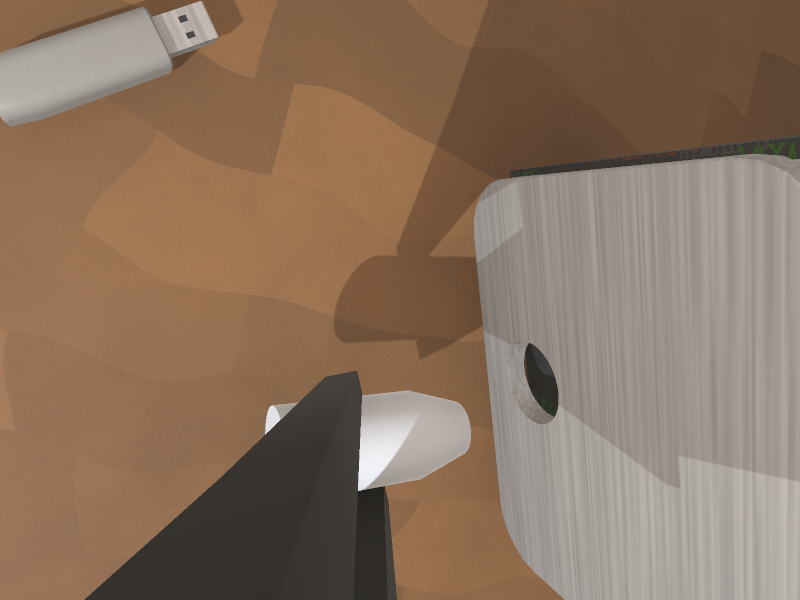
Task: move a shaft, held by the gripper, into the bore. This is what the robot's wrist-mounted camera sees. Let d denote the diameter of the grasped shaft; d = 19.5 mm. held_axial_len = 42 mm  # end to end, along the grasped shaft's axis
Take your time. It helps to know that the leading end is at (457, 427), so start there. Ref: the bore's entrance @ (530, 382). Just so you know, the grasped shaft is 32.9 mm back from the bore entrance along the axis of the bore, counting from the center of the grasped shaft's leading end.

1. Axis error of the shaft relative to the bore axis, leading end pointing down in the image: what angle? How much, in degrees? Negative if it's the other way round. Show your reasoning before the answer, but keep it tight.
Leading end at (457, 427)
20 mm back along its center line: (377, 439)
If it were straight, that would be at (377, 453)
The difference has a component of 13.1 px up in the image
At about 4.71 px/mm, that's 13.1 / 4.71 = 2.8 mm
Its back end leans asin(2.8 / 20) = 8° that way, so its leading end points down in the image
=> +8

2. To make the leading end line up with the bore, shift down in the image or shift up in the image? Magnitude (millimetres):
5.3 mm up

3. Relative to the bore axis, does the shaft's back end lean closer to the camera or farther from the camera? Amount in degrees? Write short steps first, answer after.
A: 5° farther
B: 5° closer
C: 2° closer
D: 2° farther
If it were straight, the shaft would be seen about 66° from end-on
It's seen about 61° from end-on
Its back end leans 66 - 61 = 5° closer to the camera, so its leading end points farther from the camera
=> B

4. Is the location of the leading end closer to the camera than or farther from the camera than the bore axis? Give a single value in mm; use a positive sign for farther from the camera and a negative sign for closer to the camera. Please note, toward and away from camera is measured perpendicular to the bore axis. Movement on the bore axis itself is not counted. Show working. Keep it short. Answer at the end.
Leading end at (457, 427), bore at (530, 382)
Gap along the axis ≈ 32.9 mm
Pushed straight in, it lands at (570, 391)
Its miss has a component of 33.8 px closer to the camera
Scale that way ≈ 2.12 px/mm
Offset = 33.8 / 2.12 = 15.9 mm
=> -15.9

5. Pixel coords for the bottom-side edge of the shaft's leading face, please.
(462, 454)

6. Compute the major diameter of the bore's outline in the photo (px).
87

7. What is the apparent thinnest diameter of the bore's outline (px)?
46

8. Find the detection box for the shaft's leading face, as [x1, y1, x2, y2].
[444, 401, 471, 454]

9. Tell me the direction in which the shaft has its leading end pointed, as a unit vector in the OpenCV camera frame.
[0.91, -0.03, 0.42]
